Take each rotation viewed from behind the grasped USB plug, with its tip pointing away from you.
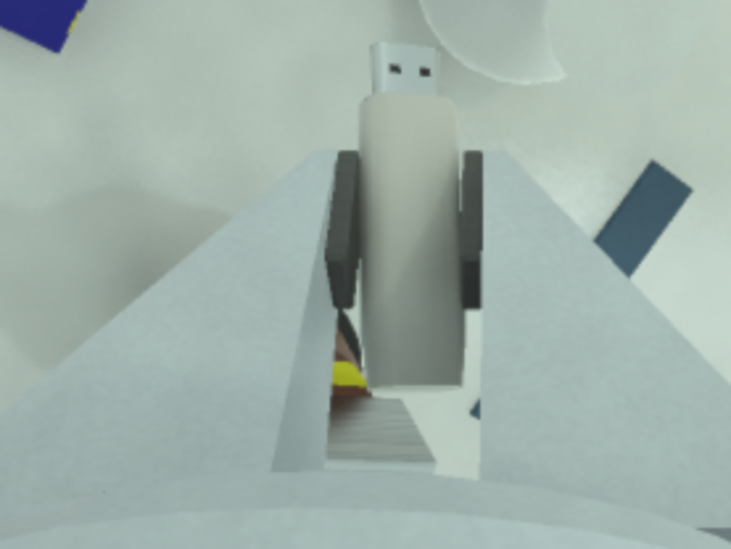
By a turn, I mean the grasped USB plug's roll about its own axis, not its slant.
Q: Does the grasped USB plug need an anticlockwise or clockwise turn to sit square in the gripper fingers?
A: anticlockwise
